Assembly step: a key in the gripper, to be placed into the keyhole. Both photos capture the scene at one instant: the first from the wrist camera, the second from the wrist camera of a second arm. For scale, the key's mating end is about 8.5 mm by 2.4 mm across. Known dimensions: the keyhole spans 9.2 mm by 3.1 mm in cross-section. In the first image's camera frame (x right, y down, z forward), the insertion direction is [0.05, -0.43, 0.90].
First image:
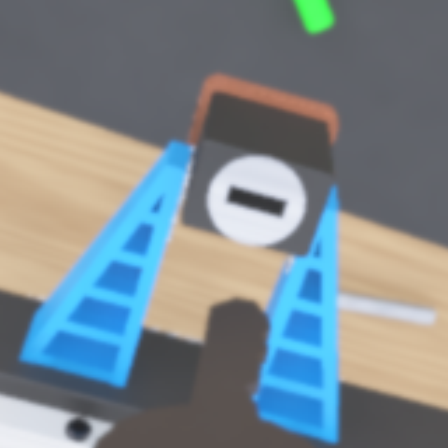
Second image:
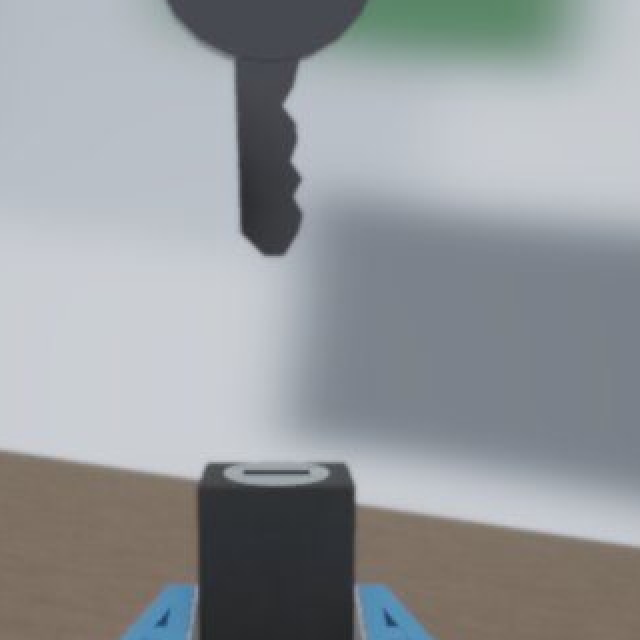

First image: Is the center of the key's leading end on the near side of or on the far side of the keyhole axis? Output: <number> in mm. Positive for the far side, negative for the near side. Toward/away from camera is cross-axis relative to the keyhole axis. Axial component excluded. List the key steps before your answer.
The first image: leading end at [243, 306], keyhole at [256, 201]
The second image: leading end at [273, 256], keyhole at [276, 472]
Let g be the gap along the axis, d the offset away from the first image's camera, and s the offset to the right in the first image
s ≈ -0.9 mm
In the first image it looks 13.5 mm out along the axis: 0.4 g + 0.92 d + 0.01 s = 13.5
In the second image it looks 27.9 mm out along the axis: 0.97 g - 0.22 d + 0.05 s = 27.9
Solving: g = 29.3 mm, d = 2.0 mm
So: 2.0
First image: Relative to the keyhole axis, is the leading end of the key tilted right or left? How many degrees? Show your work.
Leading end at [243, 306]
20 mm back along its center line: [229, 402]
If it were straight, that would be at [237, 391]
The difference has a component of 7.9 px left
At about 8.84 px/mm, that's 7.9 / 8.84 = 0.9 mm
Its rear end leans asin(0.9 / 20) = 3° that way, so its leading end points right
So: 3 deg right
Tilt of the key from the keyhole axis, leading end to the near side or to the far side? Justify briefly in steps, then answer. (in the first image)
Leading end at [243, 306]
20 mm back along its center line: [229, 402]
If it were straight, that would be at [237, 391]
The difference has a component of 11.8 px to the far side
At about 7.46 px/mm, that's 11.8 / 7.46 = 1.6 mm
Its rear end leans asin(1.6 / 20) = 5° that way, so its leading end points to the near side
So: Near side
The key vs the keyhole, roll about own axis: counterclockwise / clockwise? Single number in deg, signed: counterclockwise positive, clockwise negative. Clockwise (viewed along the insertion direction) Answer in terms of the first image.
7
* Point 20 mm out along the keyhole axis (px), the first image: [253, 260]
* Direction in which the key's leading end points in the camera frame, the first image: [0.10, -0.50, 0.86]
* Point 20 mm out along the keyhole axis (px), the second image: [276, 326]
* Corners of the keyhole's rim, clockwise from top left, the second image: [243, 470], [309, 470], [310, 475], [242, 475]
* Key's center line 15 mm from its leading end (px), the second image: [270, 134]
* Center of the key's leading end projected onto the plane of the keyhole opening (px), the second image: [273, 476]
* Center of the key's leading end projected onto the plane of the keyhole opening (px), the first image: [249, 214]
